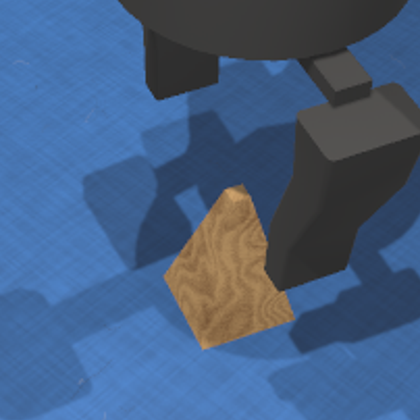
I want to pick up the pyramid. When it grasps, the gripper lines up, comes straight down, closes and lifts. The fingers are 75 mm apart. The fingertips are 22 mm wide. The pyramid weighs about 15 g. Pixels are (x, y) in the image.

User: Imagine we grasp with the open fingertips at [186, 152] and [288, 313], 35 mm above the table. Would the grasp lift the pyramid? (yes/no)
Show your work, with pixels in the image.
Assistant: Way in: clear.
The fingers overlap it by 17 mm from their tips.
Width at the pads: 14 mm
Once gripped, the pads press on it about 15° from head-on.
Weight: about 15 g
Center of mass: [231, 268], 0 mm horizontally from the middle of where it's gripped
The pads can hold that.
Answer: yes
